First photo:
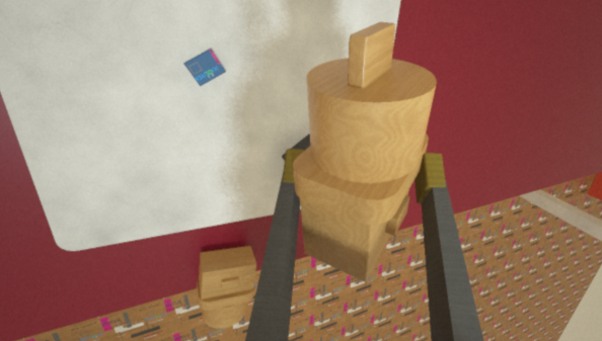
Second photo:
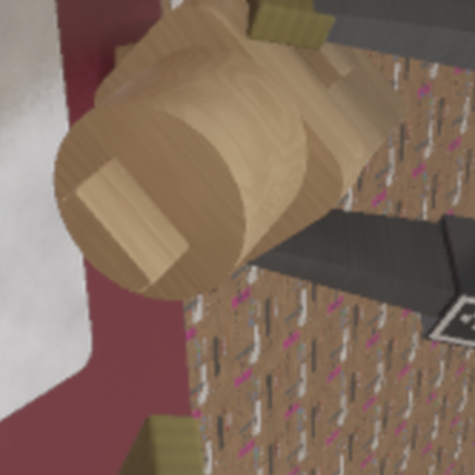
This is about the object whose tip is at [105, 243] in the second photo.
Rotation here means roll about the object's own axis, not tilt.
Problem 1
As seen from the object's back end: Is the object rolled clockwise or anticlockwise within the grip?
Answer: anticlockwise
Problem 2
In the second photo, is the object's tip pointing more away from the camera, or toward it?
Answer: toward
